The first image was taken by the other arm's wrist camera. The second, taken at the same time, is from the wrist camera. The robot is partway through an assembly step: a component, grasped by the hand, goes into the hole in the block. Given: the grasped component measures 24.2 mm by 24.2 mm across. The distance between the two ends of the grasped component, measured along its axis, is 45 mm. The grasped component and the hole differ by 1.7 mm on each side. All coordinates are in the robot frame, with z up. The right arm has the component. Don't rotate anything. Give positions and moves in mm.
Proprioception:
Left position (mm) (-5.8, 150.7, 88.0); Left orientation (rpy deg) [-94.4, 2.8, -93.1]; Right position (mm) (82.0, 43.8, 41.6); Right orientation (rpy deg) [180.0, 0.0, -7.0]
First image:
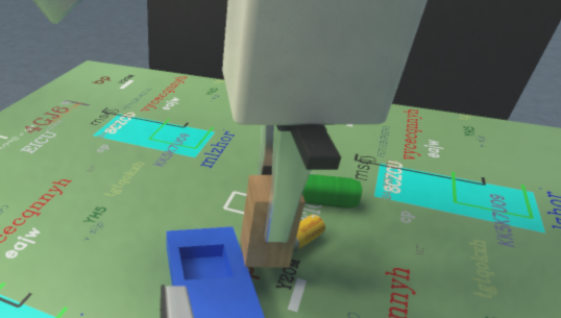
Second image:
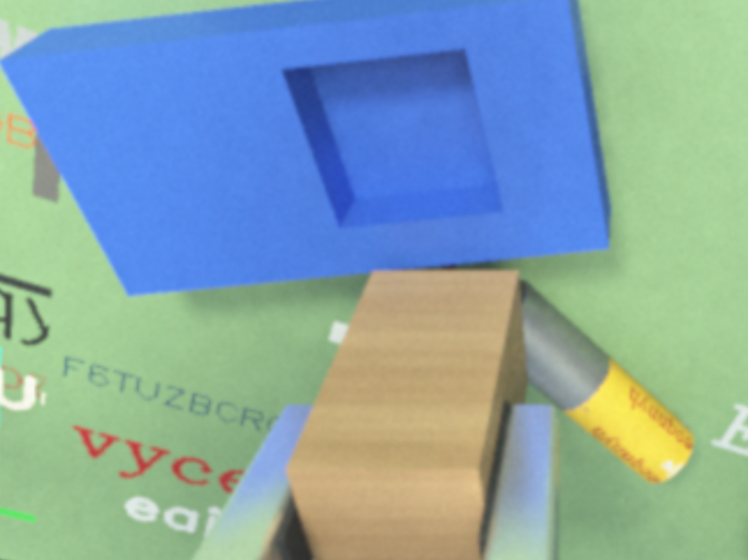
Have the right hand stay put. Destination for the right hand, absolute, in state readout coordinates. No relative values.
(82.0, 43.8, 41.6)

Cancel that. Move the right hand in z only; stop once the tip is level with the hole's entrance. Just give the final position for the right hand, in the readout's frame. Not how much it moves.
(82.0, 43.8, 38.8)
